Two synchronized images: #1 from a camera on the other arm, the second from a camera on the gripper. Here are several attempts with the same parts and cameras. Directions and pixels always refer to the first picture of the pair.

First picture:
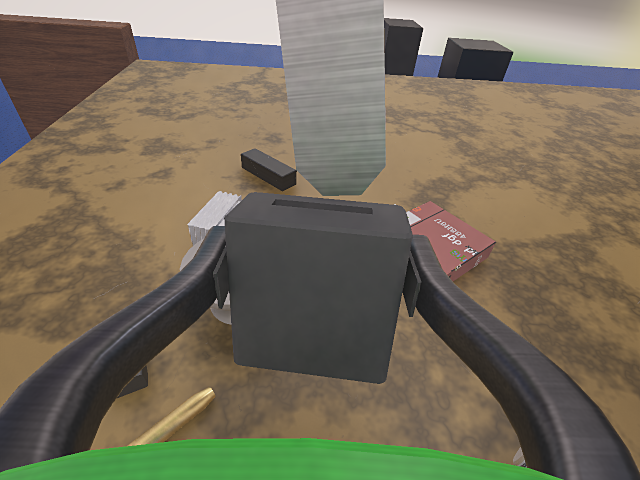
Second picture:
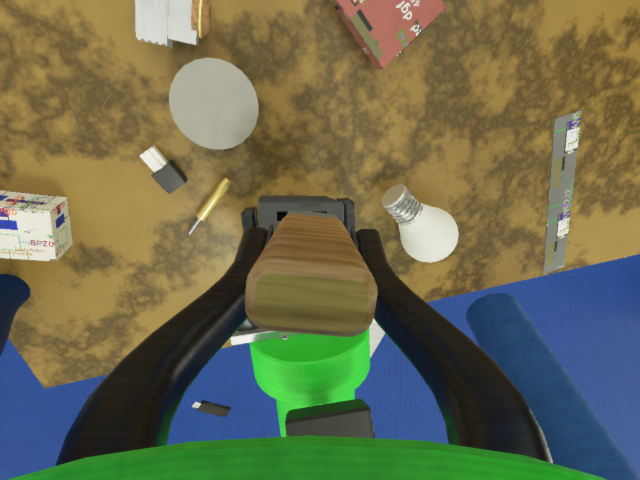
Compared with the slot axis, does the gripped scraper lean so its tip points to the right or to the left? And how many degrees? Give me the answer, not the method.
Right, 8°
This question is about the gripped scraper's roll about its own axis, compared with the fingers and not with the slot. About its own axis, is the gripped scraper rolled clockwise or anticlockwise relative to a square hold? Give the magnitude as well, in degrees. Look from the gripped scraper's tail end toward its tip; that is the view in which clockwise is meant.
Clockwise, 5°

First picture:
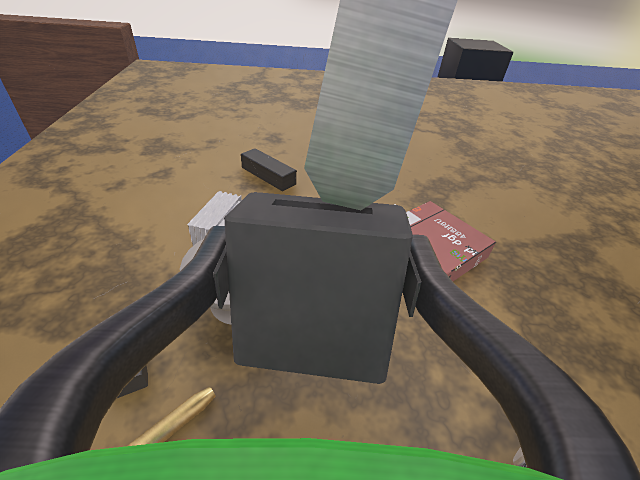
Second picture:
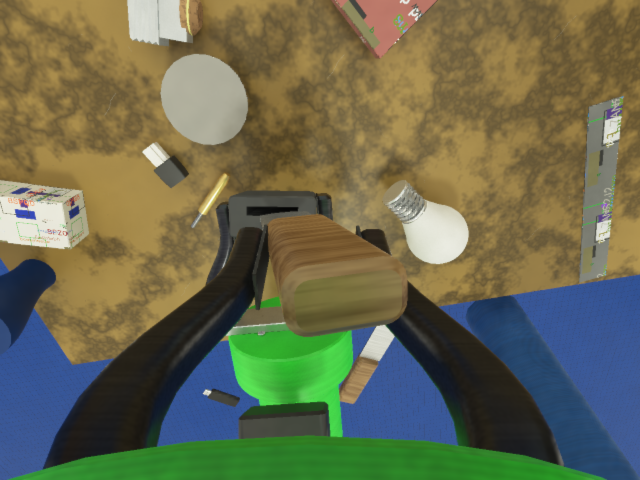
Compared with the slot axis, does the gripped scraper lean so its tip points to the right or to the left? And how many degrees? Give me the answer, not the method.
Left, 10°
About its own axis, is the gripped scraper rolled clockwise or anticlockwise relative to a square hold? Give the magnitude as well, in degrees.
Anticlockwise, 5°

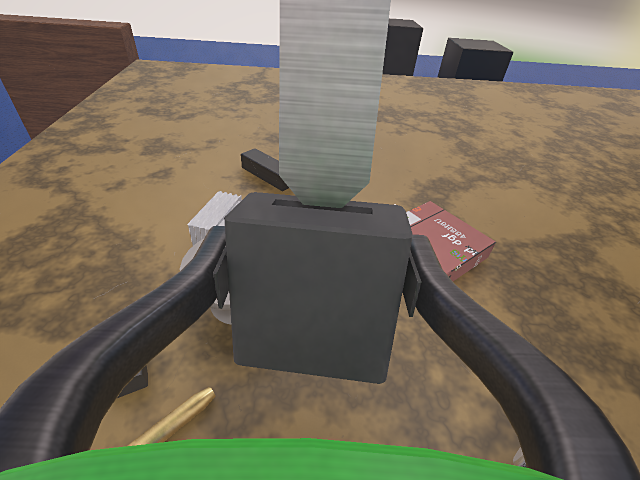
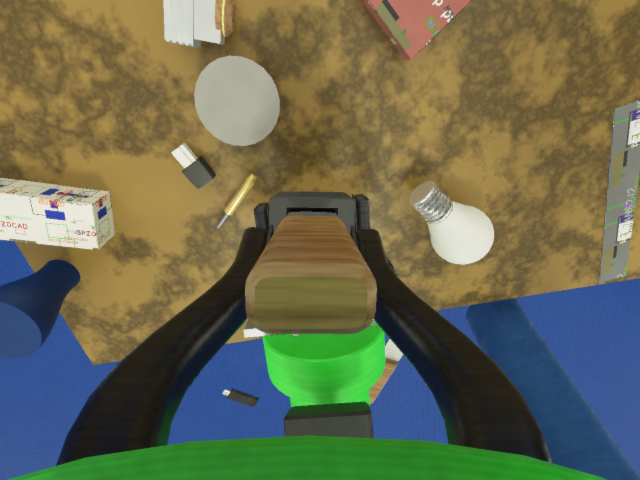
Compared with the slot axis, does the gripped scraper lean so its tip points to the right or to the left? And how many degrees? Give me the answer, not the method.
0°
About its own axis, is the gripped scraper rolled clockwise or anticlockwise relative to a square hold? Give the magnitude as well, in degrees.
0°

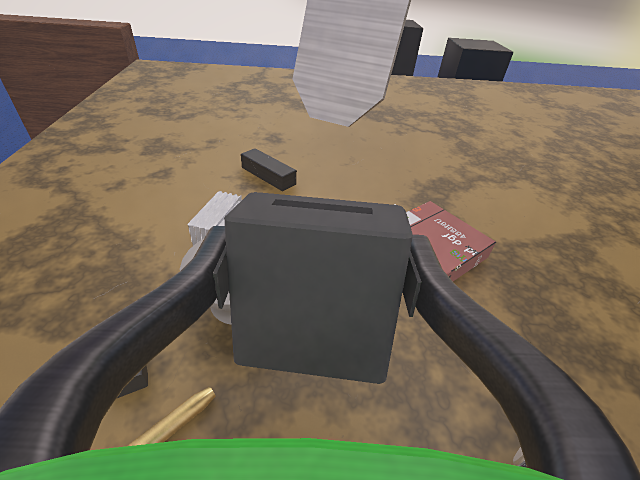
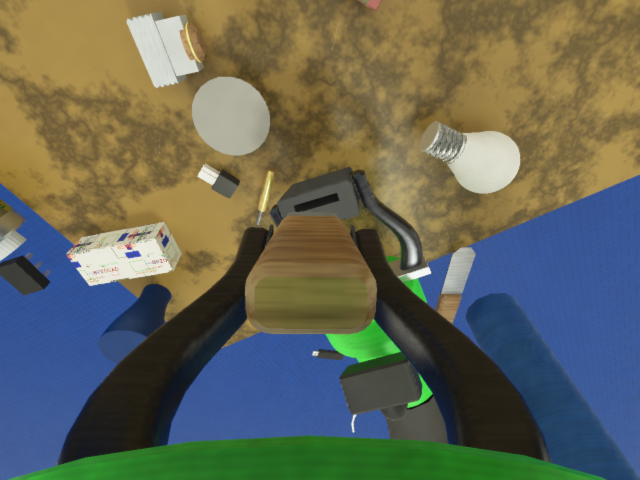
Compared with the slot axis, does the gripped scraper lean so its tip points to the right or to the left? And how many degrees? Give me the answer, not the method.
Left, 10°
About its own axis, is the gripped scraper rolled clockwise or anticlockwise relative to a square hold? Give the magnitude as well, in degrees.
0°
